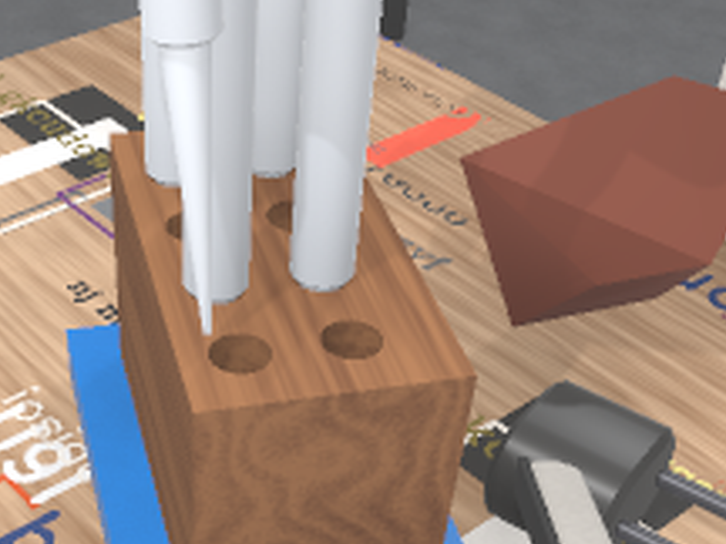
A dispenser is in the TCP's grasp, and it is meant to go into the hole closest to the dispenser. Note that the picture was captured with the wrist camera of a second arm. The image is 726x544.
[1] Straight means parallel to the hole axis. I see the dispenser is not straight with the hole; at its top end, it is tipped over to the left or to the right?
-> It is tipped to the left.
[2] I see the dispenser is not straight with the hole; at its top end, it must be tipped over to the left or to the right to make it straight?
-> It must be tipped to the right.
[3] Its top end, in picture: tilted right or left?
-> left
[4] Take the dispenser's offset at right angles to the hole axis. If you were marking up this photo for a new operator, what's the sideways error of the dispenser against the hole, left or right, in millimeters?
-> Left, 5 mm
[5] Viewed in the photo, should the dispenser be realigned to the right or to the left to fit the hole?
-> Right
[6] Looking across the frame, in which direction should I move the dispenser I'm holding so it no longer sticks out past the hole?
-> To the right.
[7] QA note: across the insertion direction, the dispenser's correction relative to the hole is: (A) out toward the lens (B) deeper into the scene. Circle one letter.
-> A
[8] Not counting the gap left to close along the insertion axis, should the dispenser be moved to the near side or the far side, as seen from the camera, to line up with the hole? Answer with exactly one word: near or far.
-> near
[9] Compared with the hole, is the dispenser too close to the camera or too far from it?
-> Too far
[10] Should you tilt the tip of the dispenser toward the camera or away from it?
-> away
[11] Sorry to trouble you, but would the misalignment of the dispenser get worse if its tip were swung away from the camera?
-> No
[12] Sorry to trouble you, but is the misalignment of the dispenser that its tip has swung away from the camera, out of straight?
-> No
